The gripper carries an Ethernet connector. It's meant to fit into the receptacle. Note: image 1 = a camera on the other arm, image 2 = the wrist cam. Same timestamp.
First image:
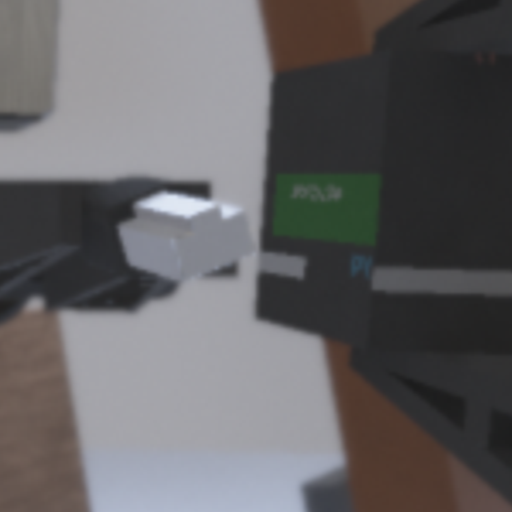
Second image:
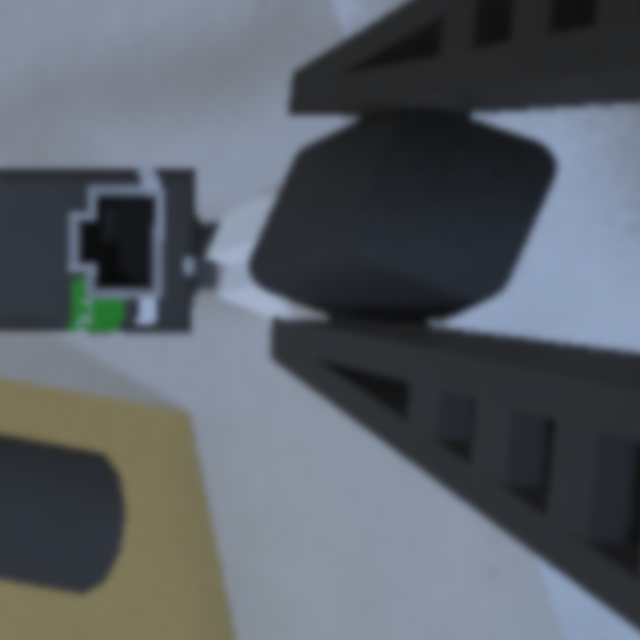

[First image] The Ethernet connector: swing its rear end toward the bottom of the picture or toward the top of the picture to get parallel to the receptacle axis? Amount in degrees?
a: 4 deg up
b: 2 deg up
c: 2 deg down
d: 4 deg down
d
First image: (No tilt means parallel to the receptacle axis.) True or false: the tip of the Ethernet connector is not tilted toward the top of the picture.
True
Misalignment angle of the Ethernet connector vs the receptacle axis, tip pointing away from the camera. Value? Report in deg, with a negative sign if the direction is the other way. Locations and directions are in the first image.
8
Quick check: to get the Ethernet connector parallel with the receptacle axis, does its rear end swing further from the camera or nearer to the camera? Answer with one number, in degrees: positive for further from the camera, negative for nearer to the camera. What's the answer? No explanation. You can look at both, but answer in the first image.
8
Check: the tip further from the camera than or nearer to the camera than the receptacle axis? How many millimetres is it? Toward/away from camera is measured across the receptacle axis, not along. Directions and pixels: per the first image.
2 mm further
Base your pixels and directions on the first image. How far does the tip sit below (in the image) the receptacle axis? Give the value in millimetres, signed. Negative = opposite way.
3
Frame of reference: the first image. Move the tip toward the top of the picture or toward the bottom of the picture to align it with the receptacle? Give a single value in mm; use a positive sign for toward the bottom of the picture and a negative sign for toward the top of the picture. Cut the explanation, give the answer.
-3
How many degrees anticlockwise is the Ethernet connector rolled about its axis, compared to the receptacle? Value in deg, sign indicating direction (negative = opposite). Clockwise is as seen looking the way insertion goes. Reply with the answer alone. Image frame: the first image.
-23
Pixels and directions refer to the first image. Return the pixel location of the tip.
[215, 246]
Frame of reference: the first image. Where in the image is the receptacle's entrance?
[336, 235]
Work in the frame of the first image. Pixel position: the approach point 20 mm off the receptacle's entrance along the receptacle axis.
[241, 226]
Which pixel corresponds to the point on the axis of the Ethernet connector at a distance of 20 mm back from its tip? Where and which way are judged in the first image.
[138, 226]
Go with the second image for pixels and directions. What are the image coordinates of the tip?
[270, 256]
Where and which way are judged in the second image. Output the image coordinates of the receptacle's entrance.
[124, 242]
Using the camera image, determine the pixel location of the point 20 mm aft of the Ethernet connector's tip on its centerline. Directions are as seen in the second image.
[370, 226]
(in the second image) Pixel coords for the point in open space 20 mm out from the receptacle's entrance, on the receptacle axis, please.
[194, 241]
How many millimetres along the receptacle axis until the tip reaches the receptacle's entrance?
29 mm
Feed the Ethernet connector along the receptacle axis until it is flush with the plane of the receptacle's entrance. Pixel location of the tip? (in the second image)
[152, 254]
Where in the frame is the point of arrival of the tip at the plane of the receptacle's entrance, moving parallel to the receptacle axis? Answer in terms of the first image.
[348, 265]
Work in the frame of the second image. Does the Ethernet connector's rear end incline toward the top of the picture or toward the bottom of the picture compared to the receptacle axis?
Up
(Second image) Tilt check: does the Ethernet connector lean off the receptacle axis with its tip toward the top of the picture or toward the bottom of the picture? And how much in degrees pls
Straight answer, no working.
8 deg down
